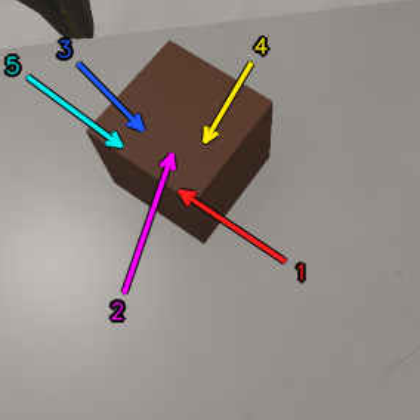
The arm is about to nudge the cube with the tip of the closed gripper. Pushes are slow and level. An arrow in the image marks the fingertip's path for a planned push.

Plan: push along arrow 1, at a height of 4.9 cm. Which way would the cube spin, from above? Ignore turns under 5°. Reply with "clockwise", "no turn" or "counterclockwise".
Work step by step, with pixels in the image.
The push goes from (283, 260) to (181, 192).
In the image, it goes mostly left.
The center of mass is at (187, 145). Projected to the push's height, it's at (183, 127).
The push's line passes below the center of mass.
Pushing left, below the center of mass, turns it clockwise.
Answer: clockwise
